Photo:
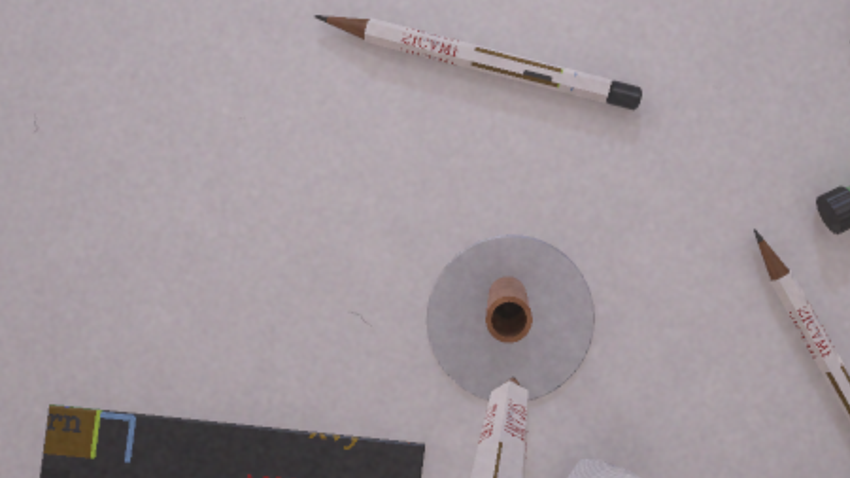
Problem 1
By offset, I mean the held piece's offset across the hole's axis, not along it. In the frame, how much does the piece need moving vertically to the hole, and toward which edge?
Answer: 6.1 mm, toward the top edge
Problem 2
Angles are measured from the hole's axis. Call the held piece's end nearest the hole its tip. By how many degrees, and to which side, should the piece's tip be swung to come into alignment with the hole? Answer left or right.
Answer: 3 degrees, left
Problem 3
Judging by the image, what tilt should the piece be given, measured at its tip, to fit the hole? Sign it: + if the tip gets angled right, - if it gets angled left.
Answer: -3°
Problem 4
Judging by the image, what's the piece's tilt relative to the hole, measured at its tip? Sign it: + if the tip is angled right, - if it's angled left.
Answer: 3°
